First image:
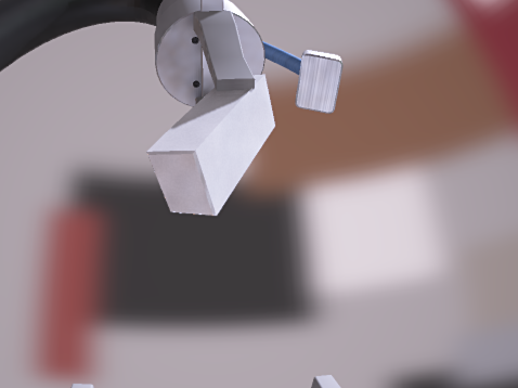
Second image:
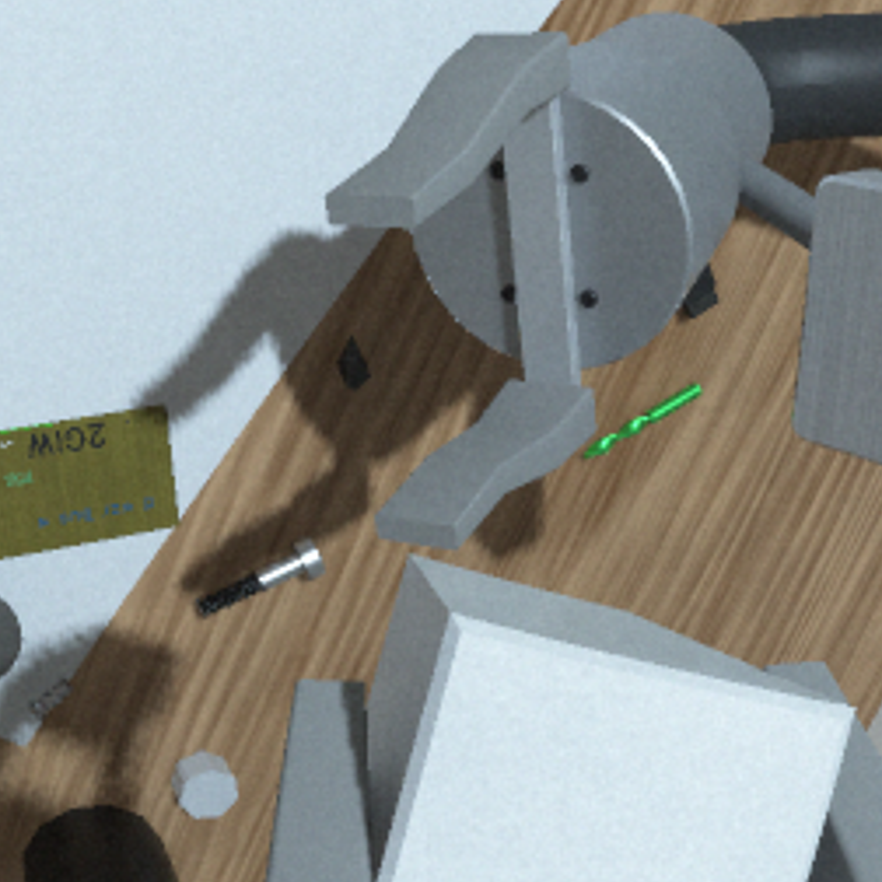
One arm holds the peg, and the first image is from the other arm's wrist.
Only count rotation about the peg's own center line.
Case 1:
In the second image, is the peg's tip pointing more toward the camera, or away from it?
Away
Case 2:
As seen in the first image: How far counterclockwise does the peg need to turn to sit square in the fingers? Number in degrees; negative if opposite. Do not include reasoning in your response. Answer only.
-16
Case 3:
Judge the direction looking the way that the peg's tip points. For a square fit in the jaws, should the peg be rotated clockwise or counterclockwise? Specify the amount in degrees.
Counterclockwise, 16°
